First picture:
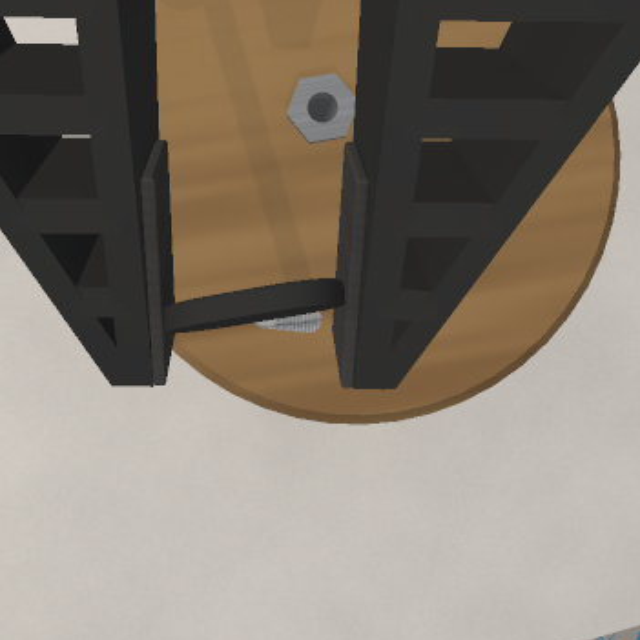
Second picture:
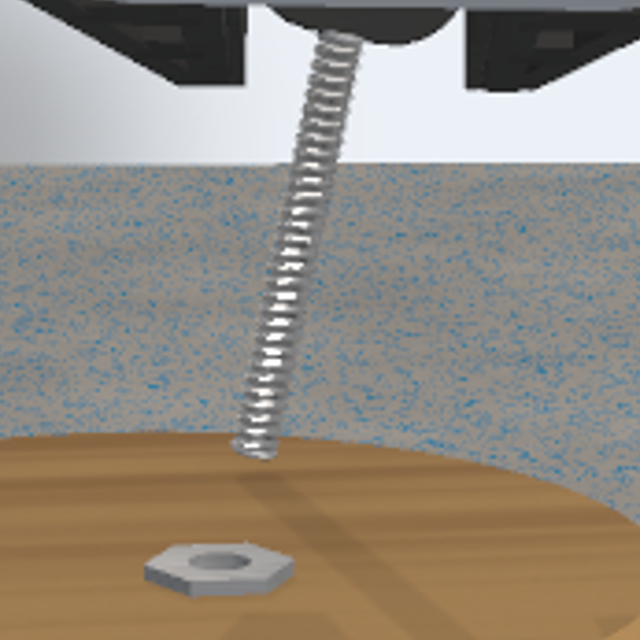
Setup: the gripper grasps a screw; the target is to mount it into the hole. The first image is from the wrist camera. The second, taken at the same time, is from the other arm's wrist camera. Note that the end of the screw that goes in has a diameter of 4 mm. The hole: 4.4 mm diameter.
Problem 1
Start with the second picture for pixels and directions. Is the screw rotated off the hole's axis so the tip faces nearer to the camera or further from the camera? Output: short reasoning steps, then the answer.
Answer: If it were straight, the screw would be seen about 77° from end-on
It's seen about 74° from end-on
Its upper end leans 77 - 74 = 3° nearer to the camera, so its tip points further from the camera
=> Further
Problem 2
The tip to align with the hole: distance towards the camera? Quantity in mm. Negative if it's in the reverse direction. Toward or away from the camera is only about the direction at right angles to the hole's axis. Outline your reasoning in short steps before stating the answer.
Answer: The second picture: tip at [253, 452], hole at [219, 561]
The first picture: tip at [308, 319], hole at [322, 107]
Let g be the gap along the axis, d the offset away from the second picture's camera, and s the offset to the right in the second picture
s ≈ 2.6 mm
In the second picture it looks 8.9 mm out along the axis: 0.96 g + 0.27 d = 8.9
In the first picture it looks -28.7 mm out along the axis: 0.25 g - 0.91 d - 0.34 s = -28.7
Solving: g = 0.6 mm, d = 30.7 mm
=> +30.7
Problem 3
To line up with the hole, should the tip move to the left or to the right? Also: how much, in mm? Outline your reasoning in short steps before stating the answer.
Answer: Tip at [253, 452], hole at [219, 561]
Gap along the axis ≈ 0.5 mm
Pushed straight in, it lands at [253, 458]
Its miss has a component of 34.0 px to the right
Scale that way ≈ 13.16 px/mm
Offset = 34.0 / 13.16 = 2.6 mm
=> Left, 2.6 mm
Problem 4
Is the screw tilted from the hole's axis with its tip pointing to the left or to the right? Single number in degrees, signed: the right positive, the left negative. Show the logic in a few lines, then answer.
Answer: Tip at [253, 452]
30 mm back along its center line: [331, 83]
If it were straight, that would be at [253, 71]
The difference has a component of 77.5 px to the right
At about 12.95 px/mm, that's 77.5 / 12.95 = 6.0 mm
Its upper end leans asin(6.0 / 30) = 12° that way, so its tip points to the left
=> -12
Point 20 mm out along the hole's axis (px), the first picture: [336, 66]
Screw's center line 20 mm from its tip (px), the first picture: [286, 314]
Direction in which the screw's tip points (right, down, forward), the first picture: [0.21, 0.03, 0.98]
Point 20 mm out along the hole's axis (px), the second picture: [218, 274]
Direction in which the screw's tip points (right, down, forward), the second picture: [-0.22, 0.89, 0.39]
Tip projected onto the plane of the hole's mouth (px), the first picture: [308, 319]
